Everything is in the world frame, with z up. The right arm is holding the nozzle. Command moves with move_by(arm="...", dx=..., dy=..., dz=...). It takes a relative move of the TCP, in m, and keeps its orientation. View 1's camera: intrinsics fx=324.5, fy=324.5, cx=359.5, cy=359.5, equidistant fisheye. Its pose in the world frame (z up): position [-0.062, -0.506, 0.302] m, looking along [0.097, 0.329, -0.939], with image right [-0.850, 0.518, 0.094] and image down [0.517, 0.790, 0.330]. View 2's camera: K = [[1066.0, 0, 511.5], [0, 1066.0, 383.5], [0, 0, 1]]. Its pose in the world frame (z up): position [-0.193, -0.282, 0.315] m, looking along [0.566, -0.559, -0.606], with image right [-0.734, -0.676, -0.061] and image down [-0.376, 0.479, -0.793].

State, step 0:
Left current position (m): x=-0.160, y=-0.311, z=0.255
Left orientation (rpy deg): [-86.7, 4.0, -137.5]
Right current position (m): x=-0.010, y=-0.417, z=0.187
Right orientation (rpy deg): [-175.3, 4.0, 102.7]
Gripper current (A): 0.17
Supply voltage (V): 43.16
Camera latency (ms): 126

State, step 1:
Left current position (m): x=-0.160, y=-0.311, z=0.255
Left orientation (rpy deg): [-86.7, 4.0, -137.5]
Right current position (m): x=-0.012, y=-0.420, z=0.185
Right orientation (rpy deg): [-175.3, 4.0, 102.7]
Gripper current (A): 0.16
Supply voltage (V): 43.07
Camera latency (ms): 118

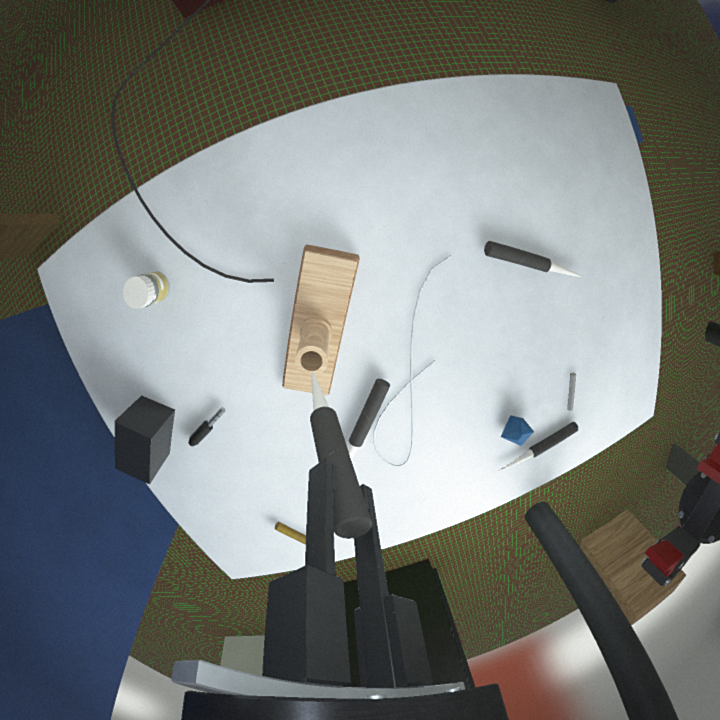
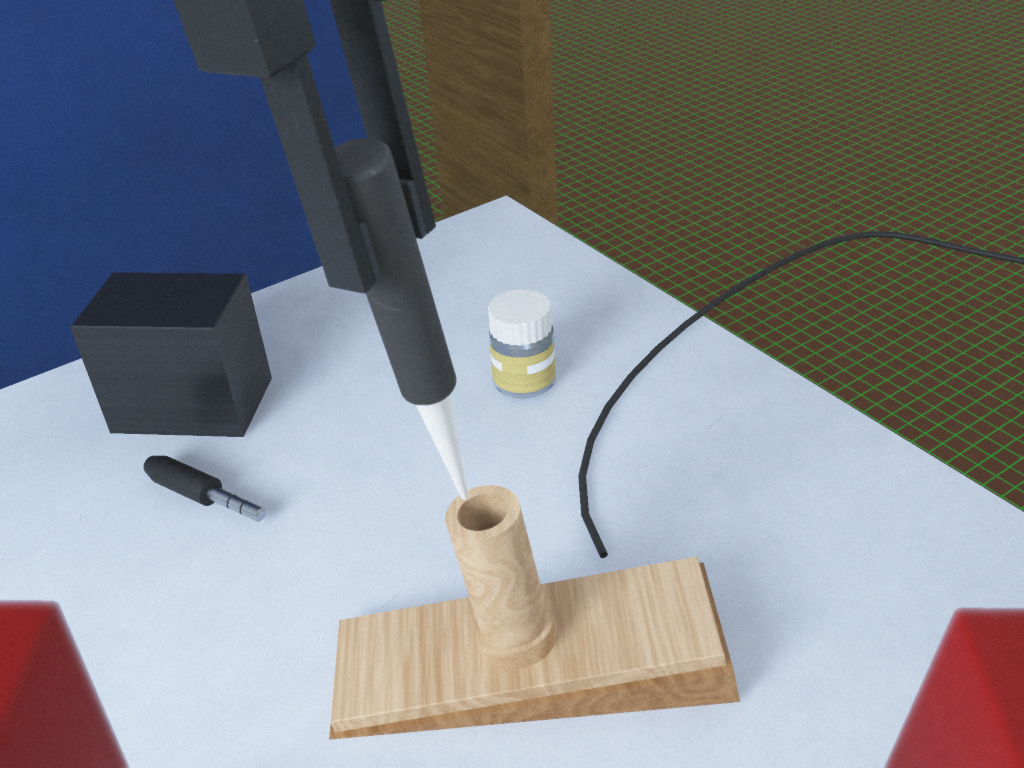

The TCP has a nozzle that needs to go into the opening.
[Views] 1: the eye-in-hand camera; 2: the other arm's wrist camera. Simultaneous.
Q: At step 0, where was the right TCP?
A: x=-0.010, y=-0.417, z=0.187

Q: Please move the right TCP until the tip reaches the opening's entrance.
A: move_by(arm="right", dx=-0.002, dy=-0.005, dz=-0.009)
